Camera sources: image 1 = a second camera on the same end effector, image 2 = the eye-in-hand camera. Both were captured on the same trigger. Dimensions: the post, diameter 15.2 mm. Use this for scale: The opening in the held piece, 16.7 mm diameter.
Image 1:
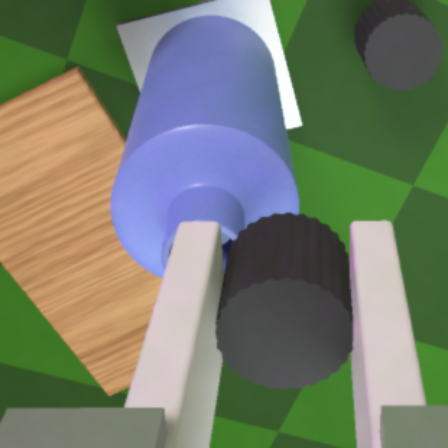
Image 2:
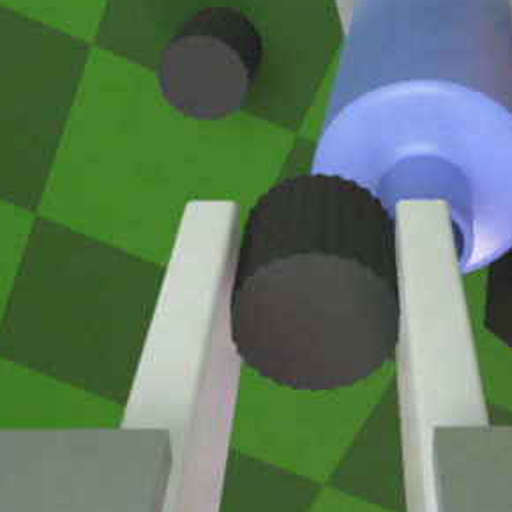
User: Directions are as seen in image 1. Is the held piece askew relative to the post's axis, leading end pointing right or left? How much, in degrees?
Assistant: 6° right
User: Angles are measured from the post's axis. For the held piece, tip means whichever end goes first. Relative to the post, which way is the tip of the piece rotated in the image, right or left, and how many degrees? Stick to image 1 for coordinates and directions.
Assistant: Right, 6 degrees
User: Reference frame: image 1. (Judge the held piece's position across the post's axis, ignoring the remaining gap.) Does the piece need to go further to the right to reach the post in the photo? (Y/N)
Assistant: N
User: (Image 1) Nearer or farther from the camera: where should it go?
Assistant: nearer
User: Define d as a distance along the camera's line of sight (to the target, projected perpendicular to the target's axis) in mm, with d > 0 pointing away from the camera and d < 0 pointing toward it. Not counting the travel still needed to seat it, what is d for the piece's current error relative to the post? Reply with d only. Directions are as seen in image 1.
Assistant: 1.2
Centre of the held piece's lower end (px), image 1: (288, 265)
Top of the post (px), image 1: (203, 257)
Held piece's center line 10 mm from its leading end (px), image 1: (286, 299)
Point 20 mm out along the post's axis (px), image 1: (200, 327)
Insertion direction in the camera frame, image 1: [-0.10, -0.44, 0.89]
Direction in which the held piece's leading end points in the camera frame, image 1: [-0.01, -0.45, 0.90]
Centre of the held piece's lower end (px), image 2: (319, 239)
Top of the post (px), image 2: (422, 243)
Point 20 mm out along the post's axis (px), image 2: (418, 331)
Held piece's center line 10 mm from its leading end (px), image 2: (317, 279)
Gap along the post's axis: 0.21 cm
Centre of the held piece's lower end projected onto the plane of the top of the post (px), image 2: (320, 231)
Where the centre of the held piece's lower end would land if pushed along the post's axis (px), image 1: (287, 258)
